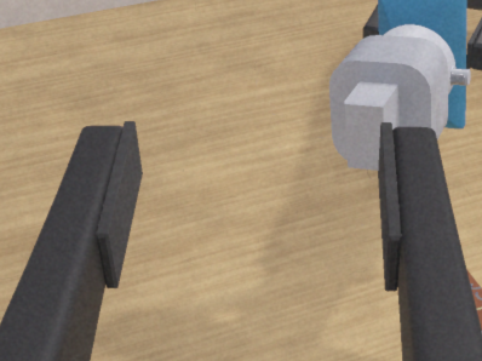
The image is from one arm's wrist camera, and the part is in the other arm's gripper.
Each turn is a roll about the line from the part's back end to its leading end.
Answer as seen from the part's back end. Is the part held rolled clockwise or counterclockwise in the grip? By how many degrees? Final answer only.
Clockwise, 6 deg
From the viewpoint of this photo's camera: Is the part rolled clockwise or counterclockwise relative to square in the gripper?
Counterclockwise
